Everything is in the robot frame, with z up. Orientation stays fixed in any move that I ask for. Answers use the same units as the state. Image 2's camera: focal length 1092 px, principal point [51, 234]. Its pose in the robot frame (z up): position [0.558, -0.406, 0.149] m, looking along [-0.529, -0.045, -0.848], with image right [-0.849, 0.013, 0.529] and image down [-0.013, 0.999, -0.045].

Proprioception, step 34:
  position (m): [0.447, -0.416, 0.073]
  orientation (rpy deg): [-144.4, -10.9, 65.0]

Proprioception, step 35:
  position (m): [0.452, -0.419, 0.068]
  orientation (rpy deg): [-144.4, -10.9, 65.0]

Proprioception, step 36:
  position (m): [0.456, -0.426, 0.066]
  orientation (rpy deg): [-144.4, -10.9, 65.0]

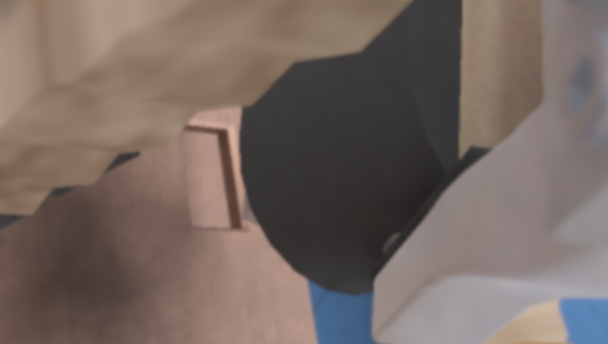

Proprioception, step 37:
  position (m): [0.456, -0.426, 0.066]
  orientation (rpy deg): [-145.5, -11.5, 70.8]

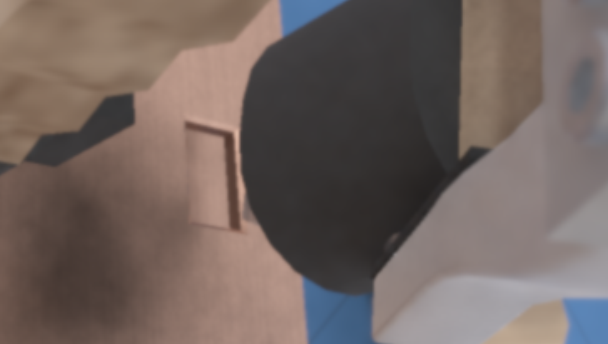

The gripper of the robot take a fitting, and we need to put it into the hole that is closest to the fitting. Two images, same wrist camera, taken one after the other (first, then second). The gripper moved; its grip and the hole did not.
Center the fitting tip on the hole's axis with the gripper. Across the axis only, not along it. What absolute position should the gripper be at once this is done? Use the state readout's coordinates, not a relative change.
[0.457, -0.431, 0.065]

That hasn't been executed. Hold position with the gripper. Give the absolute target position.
[0.456, -0.426, 0.066]
